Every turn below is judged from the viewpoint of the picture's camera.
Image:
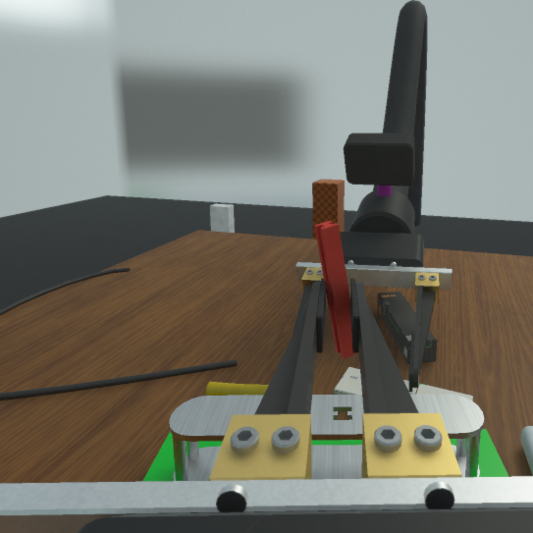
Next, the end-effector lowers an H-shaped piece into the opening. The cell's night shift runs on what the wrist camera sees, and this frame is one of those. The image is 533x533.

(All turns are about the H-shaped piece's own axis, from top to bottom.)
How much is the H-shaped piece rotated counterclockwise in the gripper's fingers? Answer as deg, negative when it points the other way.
28
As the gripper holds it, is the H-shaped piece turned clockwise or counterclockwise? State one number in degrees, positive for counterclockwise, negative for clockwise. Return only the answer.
28
